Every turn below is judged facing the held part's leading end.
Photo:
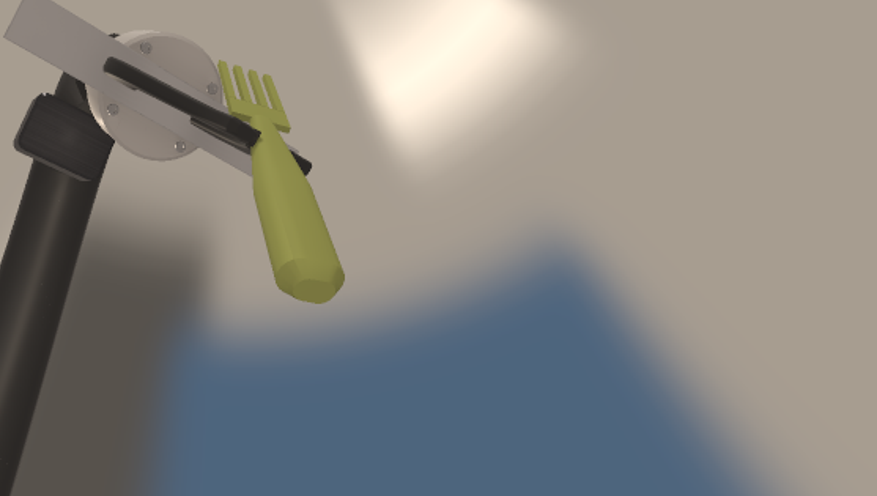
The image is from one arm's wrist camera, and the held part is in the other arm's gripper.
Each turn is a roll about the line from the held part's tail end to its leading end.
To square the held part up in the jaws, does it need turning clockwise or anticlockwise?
clockwise
